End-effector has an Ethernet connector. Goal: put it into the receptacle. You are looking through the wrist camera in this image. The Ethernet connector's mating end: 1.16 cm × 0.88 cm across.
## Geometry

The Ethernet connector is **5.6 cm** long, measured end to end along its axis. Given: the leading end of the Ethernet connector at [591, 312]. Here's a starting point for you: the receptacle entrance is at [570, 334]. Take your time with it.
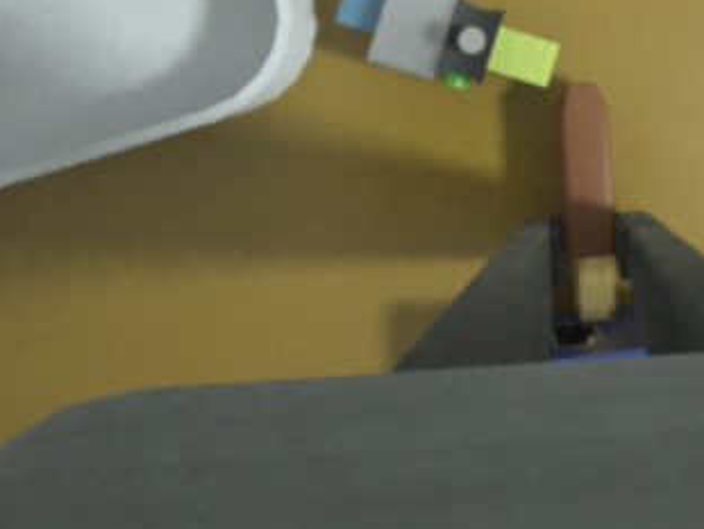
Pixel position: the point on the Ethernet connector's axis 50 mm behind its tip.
[580, 106]
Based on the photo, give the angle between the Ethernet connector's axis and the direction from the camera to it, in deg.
70 degrees
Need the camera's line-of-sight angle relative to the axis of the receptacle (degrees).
68 degrees
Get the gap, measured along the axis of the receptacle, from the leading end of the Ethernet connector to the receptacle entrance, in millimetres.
1 mm
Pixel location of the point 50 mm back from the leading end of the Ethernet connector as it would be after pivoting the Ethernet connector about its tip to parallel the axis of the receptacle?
[580, 106]
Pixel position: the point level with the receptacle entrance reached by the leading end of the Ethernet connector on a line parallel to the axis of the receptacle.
[592, 318]
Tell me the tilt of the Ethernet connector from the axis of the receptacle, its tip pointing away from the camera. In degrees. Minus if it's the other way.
0
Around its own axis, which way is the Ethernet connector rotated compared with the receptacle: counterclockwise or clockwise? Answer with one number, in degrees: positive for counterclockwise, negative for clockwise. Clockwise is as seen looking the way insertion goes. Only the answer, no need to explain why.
-1
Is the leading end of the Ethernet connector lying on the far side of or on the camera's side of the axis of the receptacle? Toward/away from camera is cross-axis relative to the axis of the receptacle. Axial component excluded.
far side
